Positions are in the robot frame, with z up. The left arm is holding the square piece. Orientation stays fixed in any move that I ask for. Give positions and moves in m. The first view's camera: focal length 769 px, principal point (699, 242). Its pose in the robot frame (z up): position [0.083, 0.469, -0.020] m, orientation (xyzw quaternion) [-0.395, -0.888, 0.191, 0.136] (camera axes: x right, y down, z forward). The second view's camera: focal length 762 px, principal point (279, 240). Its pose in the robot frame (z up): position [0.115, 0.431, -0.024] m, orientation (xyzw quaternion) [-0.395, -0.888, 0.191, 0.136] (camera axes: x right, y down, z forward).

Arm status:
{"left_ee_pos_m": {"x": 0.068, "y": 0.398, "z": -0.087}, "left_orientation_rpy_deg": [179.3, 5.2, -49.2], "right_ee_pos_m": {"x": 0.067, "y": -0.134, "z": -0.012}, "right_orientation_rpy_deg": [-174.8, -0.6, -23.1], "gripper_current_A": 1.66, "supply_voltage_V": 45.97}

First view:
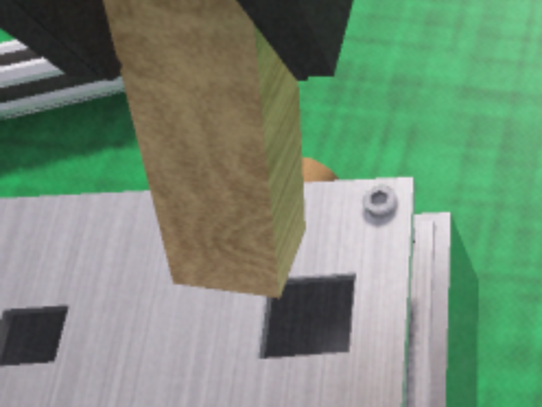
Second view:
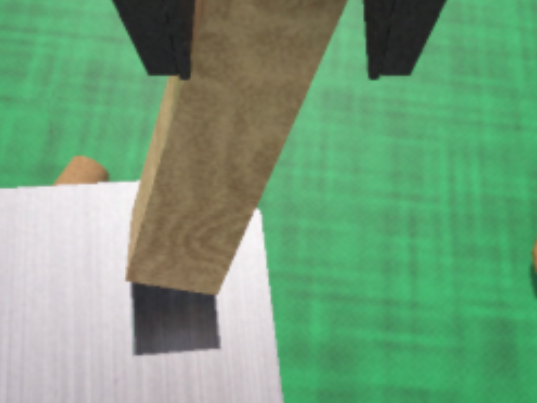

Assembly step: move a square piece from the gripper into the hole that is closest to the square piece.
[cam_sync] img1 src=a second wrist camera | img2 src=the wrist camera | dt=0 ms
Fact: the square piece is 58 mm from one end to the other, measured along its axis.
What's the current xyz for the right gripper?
{"x": 0.067, "y": -0.134, "z": -0.012}
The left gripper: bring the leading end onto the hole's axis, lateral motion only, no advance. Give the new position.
{"x": 0.068, "y": 0.397, "z": -0.087}
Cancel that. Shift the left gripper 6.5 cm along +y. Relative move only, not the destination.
{"x": 0.000, "y": 0.065, "z": 0.000}
